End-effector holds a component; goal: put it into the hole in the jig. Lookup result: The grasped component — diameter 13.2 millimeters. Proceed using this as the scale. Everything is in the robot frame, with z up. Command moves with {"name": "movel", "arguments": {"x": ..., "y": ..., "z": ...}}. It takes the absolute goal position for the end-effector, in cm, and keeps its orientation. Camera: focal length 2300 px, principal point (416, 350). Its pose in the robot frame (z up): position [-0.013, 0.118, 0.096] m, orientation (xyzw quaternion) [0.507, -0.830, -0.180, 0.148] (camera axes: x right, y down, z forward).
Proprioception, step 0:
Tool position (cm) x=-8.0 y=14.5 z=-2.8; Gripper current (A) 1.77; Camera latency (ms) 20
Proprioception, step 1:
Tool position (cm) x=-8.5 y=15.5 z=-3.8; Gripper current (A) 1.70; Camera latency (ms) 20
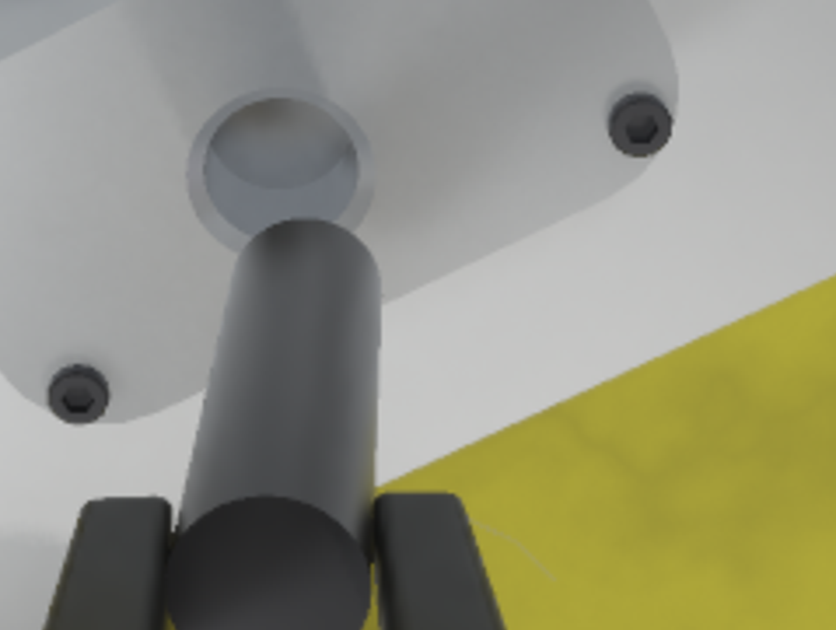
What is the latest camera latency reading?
20 ms

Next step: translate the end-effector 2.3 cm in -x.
{"name": "movel", "arguments": {"x": -10.8, "y": 15.5, "z": -3.8}}

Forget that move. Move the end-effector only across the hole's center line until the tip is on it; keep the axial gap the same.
{"name": "movel", "arguments": {"x": -8.0, "y": 15.4, "z": -3.8}}
